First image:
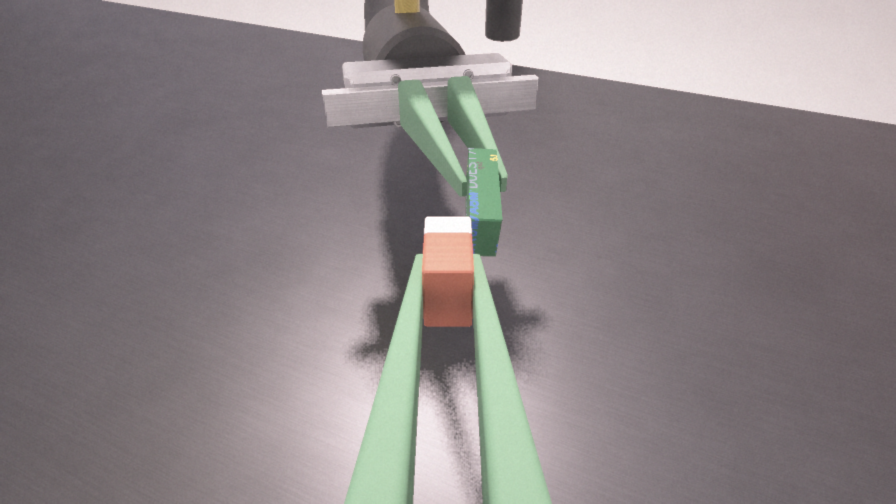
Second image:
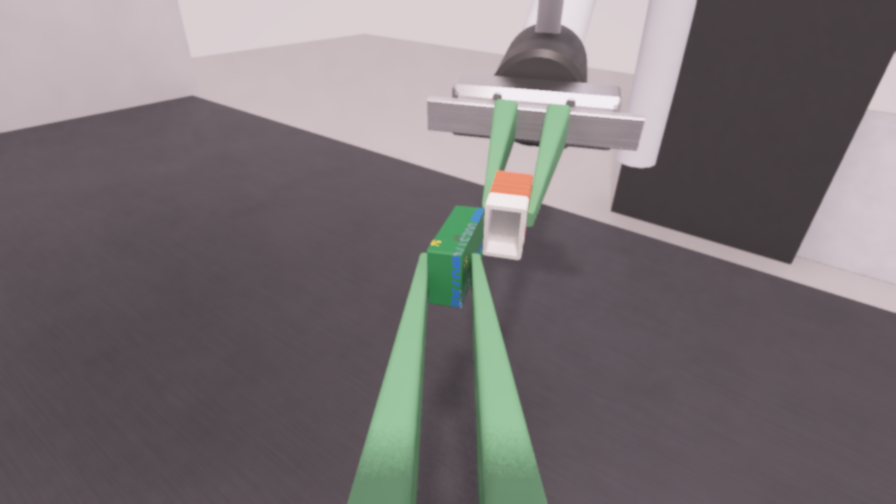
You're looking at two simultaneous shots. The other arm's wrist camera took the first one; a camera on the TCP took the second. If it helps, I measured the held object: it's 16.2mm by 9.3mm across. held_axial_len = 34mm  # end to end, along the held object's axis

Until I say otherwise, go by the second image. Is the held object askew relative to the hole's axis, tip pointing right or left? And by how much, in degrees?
Right, 3°
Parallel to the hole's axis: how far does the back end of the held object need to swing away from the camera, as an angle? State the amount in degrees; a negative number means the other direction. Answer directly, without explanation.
10
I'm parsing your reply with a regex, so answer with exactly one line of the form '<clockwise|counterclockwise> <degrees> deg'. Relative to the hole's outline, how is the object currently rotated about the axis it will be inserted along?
counterclockwise 3 deg
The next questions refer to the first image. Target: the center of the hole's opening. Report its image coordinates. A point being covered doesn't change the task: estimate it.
(448, 244)
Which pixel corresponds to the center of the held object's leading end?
(483, 239)
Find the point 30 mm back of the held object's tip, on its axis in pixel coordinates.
(480, 174)
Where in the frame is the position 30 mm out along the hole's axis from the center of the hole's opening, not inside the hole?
(448, 192)
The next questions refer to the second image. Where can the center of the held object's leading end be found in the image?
(470, 230)
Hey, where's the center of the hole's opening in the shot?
(503, 232)
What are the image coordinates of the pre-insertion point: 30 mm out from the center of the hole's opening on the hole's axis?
(488, 293)
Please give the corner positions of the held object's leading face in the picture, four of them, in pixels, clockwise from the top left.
(457, 206), (483, 209), (482, 252), (457, 249)
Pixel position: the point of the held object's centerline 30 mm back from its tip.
(447, 272)
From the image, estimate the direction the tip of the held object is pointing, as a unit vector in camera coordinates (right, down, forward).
[0.24, -0.42, 0.87]
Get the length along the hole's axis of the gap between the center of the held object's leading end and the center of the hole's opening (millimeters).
2 mm
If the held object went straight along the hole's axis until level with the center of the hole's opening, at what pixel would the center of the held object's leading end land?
(471, 226)
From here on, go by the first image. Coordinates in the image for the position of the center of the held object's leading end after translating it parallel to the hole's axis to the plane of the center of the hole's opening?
(483, 243)
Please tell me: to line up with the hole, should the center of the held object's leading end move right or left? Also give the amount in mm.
Left, 11 mm
